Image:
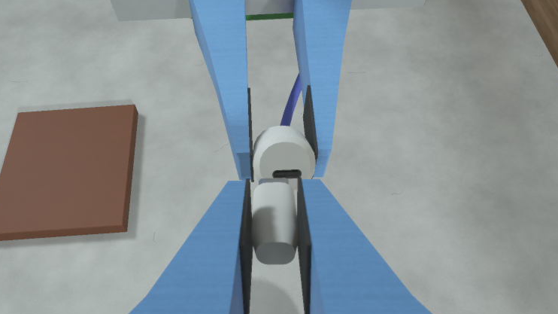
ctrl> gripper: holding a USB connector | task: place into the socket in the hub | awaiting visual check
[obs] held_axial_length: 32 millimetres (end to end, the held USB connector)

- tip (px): (273, 181)
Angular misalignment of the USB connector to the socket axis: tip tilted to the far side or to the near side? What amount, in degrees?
near side, 9.0°
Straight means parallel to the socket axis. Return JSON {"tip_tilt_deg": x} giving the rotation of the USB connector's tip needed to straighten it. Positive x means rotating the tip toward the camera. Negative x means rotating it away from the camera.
{"tip_tilt_deg": -9.0}
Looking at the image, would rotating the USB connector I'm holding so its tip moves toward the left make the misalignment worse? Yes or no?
No
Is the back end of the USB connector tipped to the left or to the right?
left
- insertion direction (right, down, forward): [0.02, -0.27, 0.96]
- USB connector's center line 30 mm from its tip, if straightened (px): (281, 225)
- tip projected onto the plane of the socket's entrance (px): (272, 175)
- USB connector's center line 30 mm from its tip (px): (275, 247)
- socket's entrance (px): (286, 174)
